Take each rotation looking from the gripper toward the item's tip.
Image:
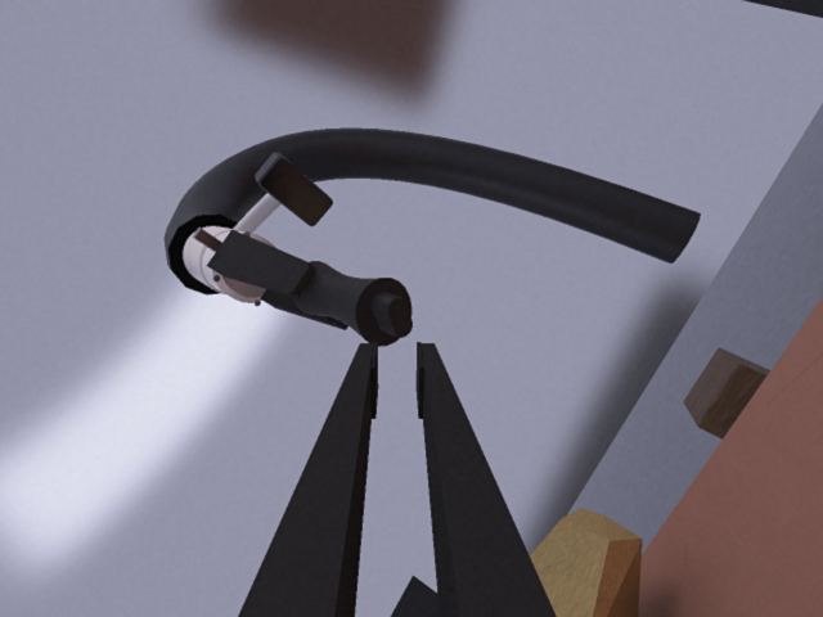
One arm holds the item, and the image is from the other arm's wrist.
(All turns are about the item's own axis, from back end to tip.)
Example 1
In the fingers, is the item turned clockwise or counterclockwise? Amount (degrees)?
30° counterclockwise
